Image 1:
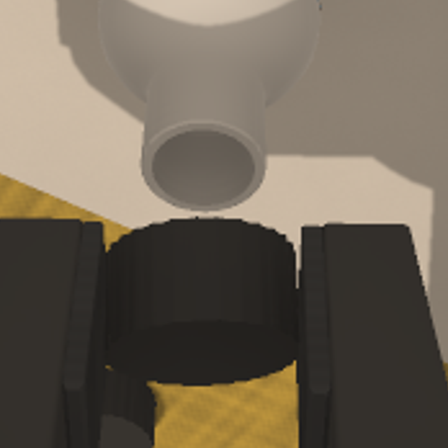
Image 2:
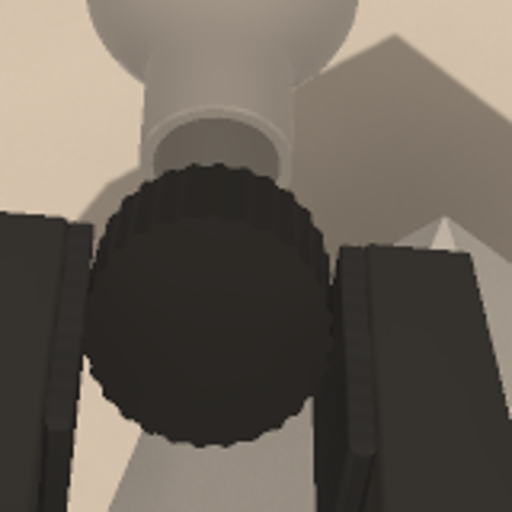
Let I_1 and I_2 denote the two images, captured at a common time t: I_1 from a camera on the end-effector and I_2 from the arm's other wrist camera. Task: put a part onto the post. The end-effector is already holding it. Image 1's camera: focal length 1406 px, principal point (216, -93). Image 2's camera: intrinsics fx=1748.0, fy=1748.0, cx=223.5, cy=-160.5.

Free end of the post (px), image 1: (203, 168)
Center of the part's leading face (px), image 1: (200, 256)
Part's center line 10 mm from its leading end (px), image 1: (202, 344)
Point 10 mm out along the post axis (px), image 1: (200, 230)
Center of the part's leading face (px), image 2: (212, 273)
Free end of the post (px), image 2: (216, 165)
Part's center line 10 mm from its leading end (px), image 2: (207, 327)
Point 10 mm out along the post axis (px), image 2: (214, 241)
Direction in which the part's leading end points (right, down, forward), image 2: [0.03, -0.21, 0.98]
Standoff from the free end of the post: 13.9 mm
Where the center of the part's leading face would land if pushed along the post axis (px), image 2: (215, 165)
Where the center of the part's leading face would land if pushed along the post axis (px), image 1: (203, 168)
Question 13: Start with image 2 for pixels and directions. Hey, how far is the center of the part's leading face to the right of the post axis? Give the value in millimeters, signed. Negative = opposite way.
-0.1
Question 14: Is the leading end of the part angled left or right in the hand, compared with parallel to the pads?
Right
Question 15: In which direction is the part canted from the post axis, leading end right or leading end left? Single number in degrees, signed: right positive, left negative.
1
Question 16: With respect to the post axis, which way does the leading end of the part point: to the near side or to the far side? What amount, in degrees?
21° to the far side
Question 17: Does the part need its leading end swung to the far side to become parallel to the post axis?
No
